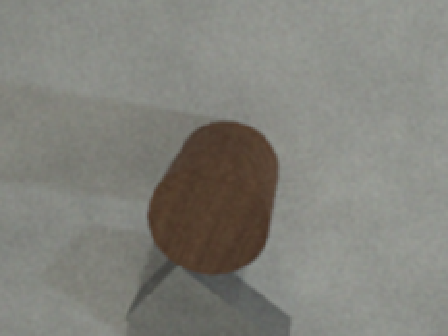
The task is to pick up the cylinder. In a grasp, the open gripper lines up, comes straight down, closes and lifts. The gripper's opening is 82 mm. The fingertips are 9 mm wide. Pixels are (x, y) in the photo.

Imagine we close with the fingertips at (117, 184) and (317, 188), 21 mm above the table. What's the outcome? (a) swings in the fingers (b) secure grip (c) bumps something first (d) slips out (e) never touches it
b
